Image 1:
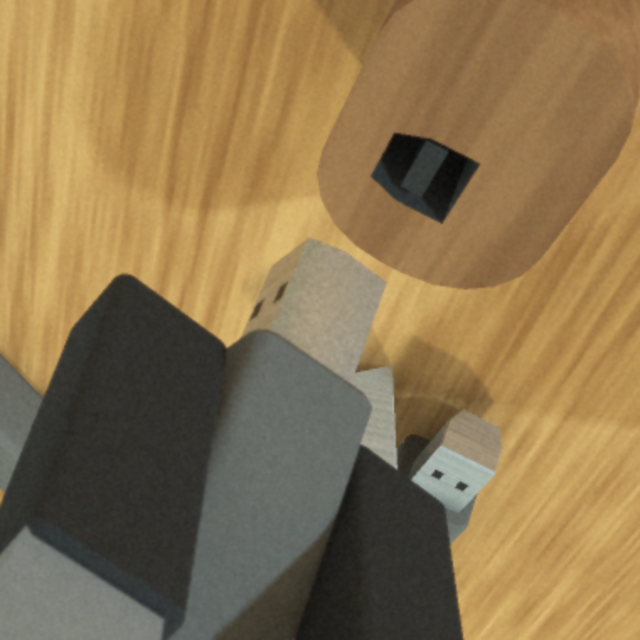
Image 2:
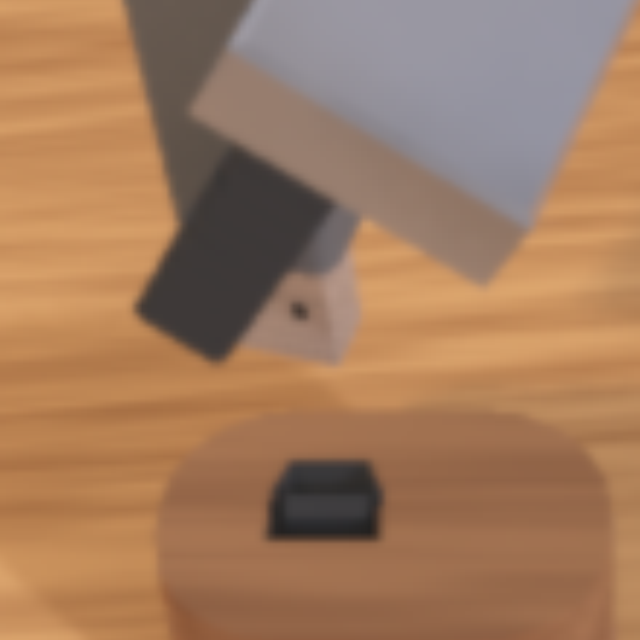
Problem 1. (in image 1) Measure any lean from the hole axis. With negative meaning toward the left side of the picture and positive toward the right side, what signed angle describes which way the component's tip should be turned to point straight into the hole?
+2°
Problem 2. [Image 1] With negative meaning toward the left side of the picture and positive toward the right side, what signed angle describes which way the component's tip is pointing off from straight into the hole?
-2°
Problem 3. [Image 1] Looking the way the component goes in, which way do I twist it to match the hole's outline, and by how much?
Counterclockwise, 17°
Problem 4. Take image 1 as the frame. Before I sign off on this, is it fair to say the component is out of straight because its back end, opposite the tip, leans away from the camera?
Yes
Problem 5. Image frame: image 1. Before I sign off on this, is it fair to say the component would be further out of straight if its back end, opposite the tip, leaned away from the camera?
Yes
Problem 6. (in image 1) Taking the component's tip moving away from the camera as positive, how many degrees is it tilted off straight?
-3°
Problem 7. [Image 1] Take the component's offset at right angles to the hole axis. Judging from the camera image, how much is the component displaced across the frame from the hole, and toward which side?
4 mm toward the left
